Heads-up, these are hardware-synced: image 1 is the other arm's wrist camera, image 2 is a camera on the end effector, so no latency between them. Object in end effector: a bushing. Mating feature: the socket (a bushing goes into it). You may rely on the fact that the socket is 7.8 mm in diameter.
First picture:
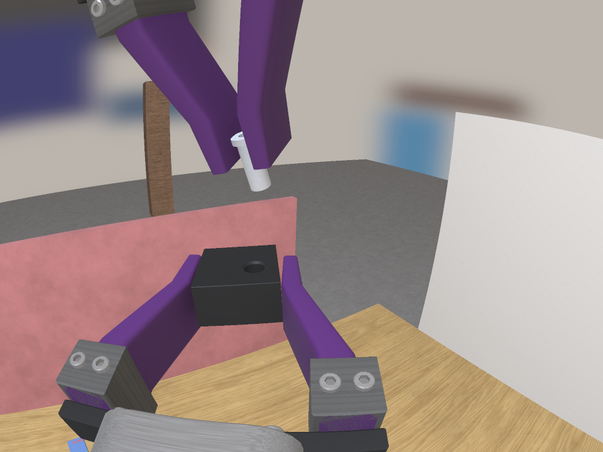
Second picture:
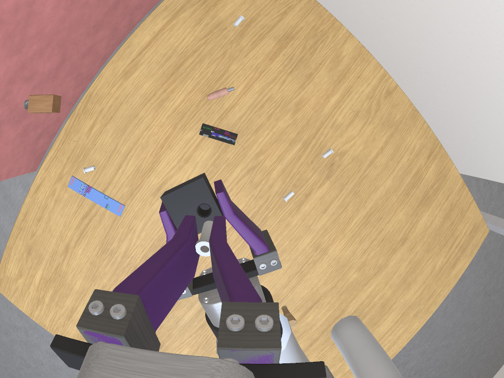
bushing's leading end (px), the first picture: (261, 186)
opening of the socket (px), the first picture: (254, 266)
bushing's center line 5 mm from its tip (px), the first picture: (256, 172)
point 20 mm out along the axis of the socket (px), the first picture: (250, 214)
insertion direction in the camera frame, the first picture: [0.02, 0.94, 0.35]
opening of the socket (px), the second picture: (204, 210)
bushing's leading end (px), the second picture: (210, 226)
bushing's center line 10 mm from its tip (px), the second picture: (207, 238)
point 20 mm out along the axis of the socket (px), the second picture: (202, 221)
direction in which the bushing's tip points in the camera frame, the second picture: [0.01, -0.48, 0.88]
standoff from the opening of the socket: 29.8 mm
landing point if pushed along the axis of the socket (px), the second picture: (211, 209)
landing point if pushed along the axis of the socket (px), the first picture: (266, 267)
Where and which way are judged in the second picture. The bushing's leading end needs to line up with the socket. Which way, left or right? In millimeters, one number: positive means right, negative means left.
-4.3
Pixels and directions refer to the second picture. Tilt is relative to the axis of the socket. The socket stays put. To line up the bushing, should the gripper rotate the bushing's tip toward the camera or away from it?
Rotate the tip 17.1° away from the camera.
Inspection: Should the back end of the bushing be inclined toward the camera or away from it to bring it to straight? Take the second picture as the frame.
The back end should be inclined 17.1° toward the camera.
